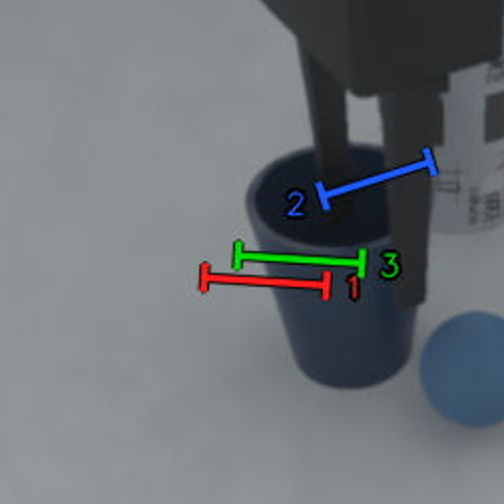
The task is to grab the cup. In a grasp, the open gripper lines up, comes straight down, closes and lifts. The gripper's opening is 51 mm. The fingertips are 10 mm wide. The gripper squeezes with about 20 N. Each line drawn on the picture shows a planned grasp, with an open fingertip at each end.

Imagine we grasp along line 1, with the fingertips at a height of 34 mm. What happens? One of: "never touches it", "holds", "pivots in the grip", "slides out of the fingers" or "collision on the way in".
holds
